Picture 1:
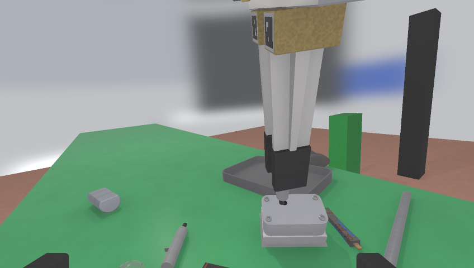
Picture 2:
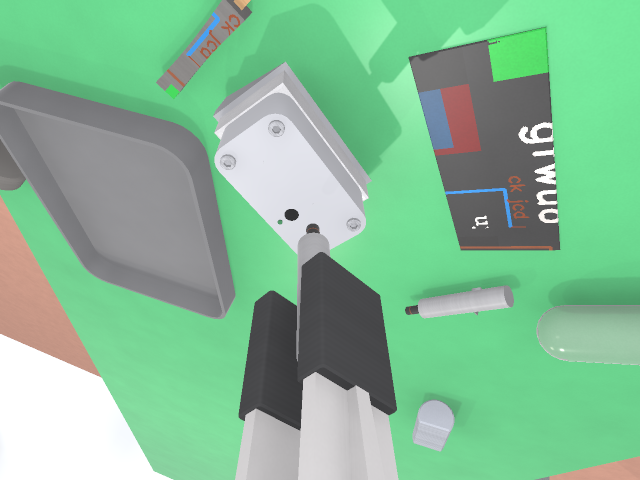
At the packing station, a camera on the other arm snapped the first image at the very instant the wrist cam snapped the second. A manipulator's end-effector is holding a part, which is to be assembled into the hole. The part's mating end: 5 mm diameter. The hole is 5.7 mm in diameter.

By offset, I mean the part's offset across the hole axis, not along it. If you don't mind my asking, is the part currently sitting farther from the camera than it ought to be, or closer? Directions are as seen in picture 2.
closer
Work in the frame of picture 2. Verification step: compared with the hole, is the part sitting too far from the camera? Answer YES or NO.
NO
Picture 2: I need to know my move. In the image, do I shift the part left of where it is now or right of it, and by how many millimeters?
Left of it, 8.2 mm
